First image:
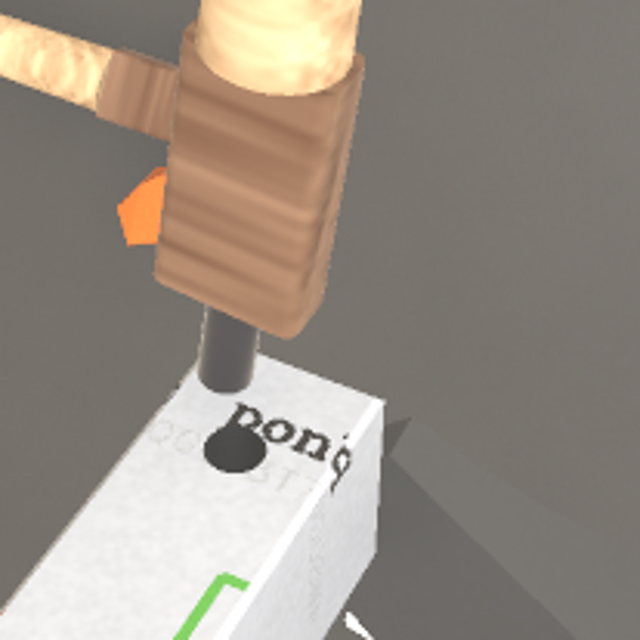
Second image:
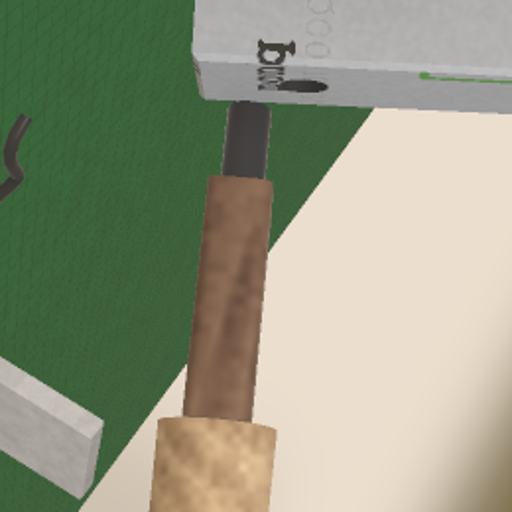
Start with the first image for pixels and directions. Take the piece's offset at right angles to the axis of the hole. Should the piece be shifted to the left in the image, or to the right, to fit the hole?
It should be shifted to the right.
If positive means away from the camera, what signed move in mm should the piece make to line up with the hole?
-5.7 mm
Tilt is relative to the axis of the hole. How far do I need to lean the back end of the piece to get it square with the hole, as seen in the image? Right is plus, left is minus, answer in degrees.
-6°
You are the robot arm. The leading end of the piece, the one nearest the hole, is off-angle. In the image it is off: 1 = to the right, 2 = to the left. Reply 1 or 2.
2
